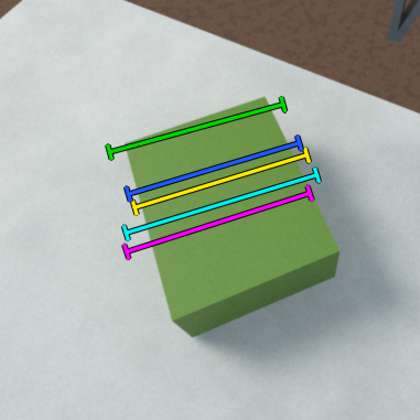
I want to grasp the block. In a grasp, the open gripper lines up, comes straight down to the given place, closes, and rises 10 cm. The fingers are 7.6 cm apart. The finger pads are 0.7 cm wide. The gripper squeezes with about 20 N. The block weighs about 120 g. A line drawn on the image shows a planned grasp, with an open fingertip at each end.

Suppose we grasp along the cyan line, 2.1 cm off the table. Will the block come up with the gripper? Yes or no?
Yes
